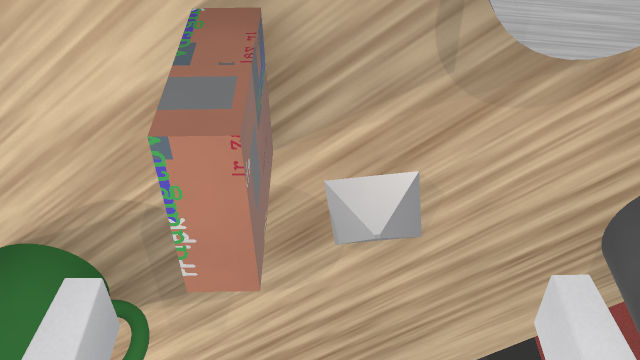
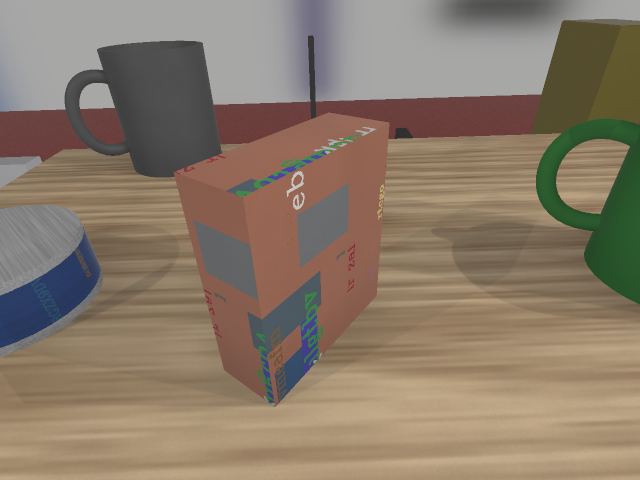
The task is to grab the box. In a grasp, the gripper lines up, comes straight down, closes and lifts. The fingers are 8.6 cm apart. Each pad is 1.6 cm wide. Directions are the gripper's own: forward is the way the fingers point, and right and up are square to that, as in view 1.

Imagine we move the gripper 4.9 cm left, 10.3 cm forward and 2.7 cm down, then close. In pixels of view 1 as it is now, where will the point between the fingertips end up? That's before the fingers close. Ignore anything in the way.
[186, 114]

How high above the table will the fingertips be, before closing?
6.4 cm

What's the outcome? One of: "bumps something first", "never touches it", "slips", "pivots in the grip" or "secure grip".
secure grip

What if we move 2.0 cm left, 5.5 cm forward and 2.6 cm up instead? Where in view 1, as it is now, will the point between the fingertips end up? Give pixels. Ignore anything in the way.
[240, 49]

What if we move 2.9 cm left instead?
[183, 302]

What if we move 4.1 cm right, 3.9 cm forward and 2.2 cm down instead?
[477, 234]
